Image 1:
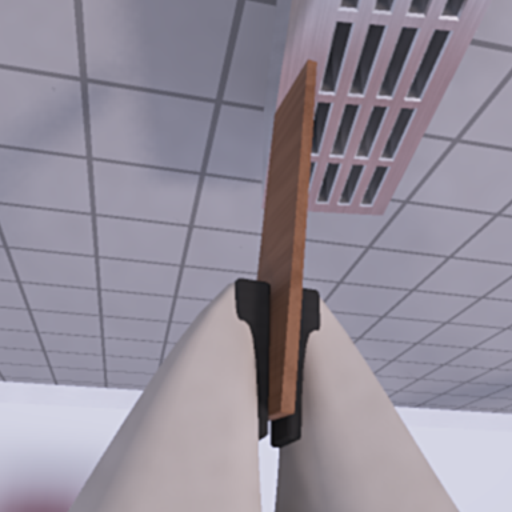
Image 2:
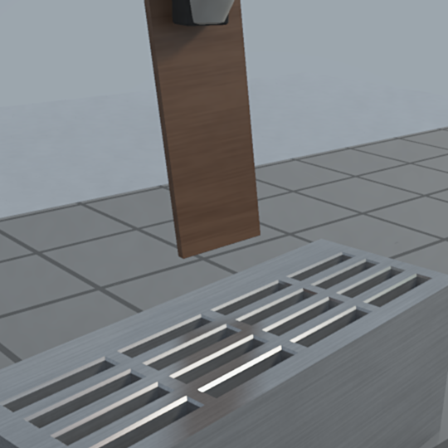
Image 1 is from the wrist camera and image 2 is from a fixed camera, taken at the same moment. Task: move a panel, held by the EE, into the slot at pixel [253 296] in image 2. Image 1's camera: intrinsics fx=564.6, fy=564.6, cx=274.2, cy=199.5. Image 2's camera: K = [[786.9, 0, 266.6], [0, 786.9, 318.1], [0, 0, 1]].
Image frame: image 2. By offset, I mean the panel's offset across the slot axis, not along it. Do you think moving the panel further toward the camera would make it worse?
No
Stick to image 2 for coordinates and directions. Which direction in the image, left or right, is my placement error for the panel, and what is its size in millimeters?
Left, 8.4 mm
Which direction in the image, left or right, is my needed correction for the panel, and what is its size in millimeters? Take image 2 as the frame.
Right, 8.4 mm
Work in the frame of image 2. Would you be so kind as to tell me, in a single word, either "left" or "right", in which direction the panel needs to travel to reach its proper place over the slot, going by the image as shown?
right
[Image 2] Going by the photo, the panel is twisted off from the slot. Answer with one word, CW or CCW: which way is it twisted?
CW
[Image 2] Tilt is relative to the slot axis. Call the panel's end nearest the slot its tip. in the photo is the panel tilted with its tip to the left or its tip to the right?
right
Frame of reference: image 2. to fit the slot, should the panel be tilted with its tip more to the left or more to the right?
left
